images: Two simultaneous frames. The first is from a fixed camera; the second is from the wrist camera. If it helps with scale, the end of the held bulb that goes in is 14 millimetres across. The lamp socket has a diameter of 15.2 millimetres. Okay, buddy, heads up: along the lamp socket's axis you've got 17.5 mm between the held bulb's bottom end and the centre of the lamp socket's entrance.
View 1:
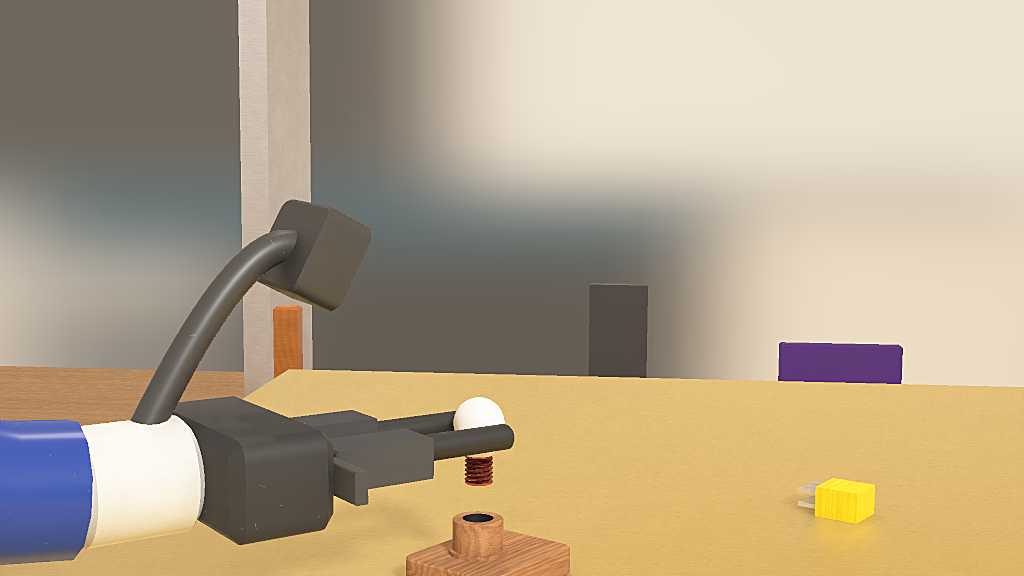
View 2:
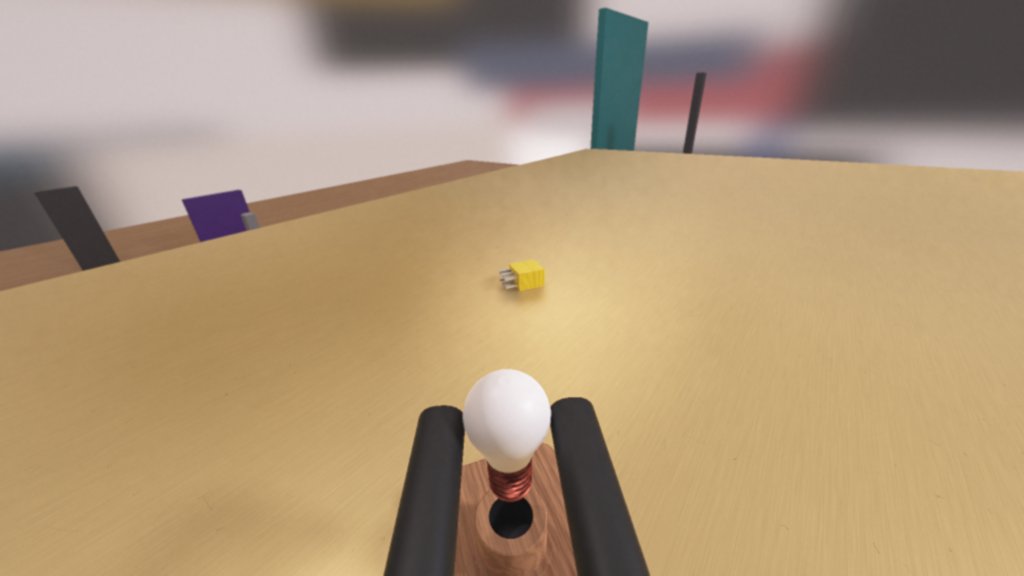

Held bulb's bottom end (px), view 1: (478, 482)
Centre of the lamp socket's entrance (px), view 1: (477, 518)
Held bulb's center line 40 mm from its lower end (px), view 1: (479, 400)
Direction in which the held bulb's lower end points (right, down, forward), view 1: [-0.01, 0.99, 0.11]
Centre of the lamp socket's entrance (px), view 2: (511, 515)
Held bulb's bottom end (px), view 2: (510, 481)
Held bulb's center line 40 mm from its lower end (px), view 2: (505, 384)
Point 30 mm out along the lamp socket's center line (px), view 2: (507, 455)
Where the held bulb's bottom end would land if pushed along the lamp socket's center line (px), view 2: (512, 514)
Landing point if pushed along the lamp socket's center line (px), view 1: (478, 518)
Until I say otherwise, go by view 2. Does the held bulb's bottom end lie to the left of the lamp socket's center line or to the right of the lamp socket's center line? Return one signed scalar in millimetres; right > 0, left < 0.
1
